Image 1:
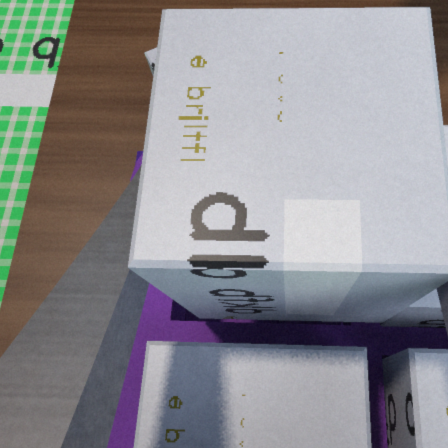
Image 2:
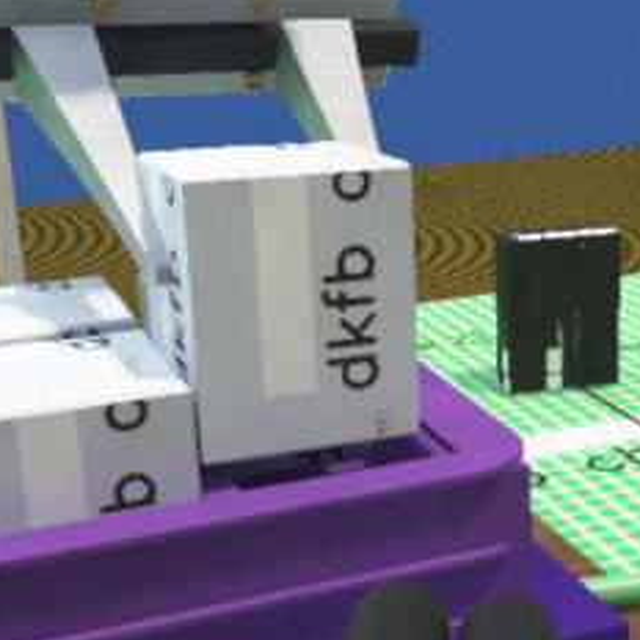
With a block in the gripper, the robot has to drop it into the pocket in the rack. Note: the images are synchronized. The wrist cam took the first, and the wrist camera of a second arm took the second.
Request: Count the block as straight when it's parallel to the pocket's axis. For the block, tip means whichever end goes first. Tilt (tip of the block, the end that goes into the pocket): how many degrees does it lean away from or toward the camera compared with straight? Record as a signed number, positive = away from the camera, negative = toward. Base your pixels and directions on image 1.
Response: 2°
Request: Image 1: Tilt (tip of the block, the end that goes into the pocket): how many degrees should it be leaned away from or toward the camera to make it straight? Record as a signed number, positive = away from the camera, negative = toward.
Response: -2°
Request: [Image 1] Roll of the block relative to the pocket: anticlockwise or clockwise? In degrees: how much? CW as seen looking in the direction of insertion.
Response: 0°
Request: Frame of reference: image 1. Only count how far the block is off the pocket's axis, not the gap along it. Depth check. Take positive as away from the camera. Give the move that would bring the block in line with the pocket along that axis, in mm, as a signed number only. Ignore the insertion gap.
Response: +0.6
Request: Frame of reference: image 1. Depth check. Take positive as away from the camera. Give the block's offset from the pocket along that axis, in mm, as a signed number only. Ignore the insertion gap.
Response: -0.6
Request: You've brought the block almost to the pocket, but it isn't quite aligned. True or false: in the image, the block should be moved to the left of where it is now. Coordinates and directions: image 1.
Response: True
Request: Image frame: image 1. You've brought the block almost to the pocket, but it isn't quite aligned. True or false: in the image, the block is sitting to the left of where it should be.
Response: False
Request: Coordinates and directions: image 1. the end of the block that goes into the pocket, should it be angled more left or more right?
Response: left
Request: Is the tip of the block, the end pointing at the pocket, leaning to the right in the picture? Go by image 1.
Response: Yes
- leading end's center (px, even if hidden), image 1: [291, 234]
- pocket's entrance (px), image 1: [264, 236]
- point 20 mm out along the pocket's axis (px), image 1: [261, 205]
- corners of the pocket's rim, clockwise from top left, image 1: [187, 160], [346, 163], [352, 325], [170, 320]
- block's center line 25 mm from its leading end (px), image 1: [292, 195]
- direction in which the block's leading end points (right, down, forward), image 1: [0.04, 0.34, 0.94]
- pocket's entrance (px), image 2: [319, 435]
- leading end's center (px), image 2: [284, 422]
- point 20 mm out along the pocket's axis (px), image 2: [313, 338]
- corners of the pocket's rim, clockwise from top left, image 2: [188, 420], [384, 389], [459, 452], [241, 491]
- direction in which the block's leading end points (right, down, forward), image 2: [0.01, 0.96, 0.27]
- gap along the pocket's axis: 3.8 mm
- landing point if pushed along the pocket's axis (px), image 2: [285, 440]
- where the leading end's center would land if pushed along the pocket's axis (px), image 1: [291, 239]
